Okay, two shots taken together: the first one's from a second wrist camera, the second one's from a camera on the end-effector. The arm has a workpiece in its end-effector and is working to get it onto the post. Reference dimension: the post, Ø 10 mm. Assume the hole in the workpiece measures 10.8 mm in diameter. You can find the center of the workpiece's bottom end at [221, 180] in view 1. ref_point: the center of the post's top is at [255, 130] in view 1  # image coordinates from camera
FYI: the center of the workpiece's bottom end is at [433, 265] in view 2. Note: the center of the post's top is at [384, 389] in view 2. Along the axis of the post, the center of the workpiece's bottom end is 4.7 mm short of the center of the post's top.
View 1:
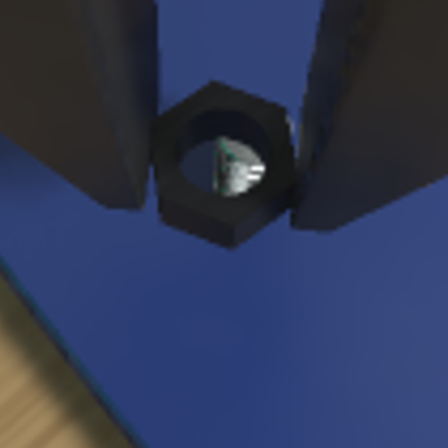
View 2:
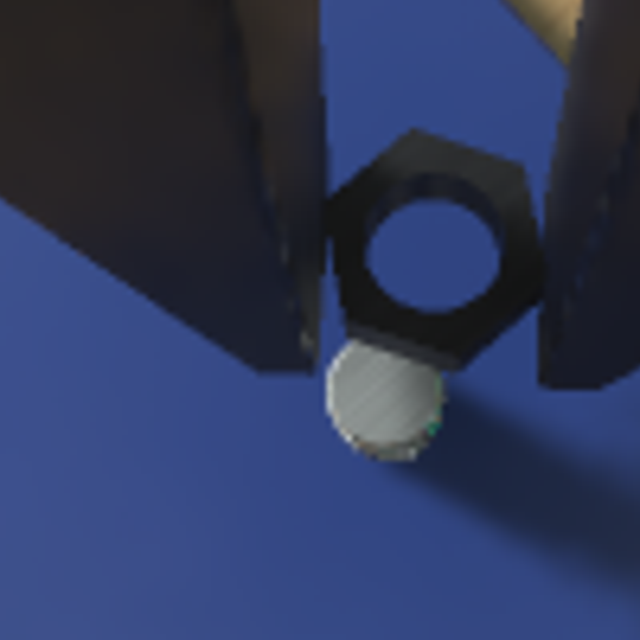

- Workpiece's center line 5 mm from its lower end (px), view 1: [222, 163]
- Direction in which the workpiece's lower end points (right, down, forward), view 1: [-0.10, 0.39, 0.91]
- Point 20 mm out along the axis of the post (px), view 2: [379, 359]
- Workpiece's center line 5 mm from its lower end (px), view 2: [434, 251]
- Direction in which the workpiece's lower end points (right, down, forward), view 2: [-0.09, 0.19, 0.98]
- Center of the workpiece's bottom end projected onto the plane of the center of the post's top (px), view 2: [432, 274]
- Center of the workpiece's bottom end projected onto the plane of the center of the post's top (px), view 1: [220, 196]
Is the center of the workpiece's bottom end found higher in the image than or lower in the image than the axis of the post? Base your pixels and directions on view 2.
Higher
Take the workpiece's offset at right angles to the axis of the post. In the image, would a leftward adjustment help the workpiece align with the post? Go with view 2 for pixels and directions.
Yes
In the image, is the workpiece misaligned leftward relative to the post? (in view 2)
No
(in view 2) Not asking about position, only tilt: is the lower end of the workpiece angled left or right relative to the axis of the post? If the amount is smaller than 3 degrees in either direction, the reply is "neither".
neither
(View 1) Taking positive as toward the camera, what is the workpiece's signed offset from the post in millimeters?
+9.8 mm
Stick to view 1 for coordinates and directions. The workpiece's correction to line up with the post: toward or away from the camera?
Away
